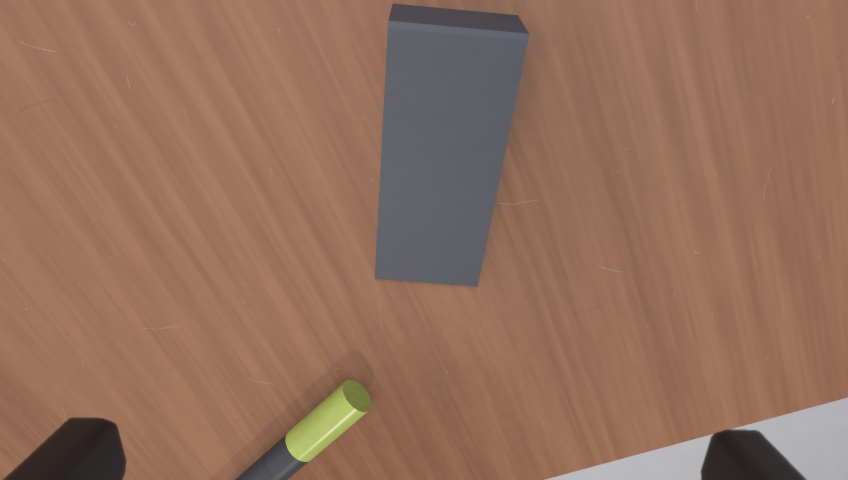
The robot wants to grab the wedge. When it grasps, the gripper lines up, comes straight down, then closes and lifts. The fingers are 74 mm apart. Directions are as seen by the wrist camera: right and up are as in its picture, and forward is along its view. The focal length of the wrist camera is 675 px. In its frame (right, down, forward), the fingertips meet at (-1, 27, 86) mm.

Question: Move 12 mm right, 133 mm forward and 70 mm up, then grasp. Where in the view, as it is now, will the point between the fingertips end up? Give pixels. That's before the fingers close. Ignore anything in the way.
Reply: (456, 105)

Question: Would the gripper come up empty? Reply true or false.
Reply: false
